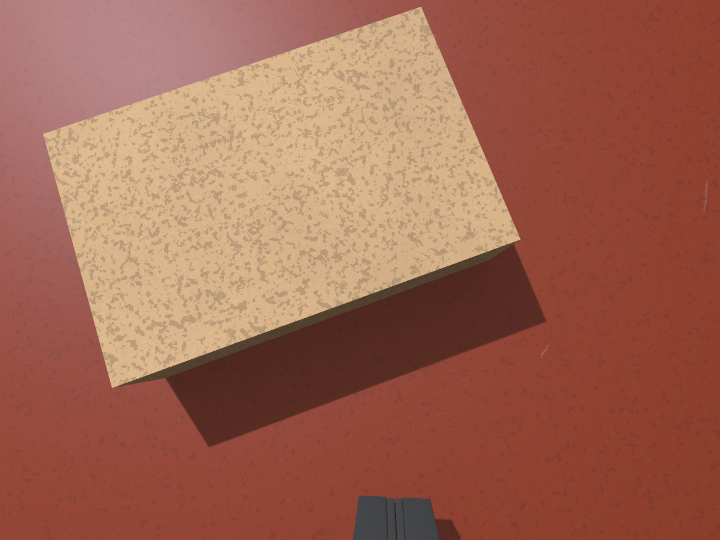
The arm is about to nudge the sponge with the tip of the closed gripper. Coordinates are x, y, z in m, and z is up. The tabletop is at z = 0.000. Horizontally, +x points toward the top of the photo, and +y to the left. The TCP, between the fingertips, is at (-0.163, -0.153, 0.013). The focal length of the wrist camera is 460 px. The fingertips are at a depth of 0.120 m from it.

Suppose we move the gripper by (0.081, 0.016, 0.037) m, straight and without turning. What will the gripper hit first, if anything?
Nothing

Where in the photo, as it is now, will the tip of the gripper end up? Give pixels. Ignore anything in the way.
(325, 164)

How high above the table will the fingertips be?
0.050 m

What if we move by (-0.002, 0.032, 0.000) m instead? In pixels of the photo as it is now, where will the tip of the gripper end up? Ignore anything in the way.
(270, 520)

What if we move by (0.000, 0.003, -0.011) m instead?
(379, 496)
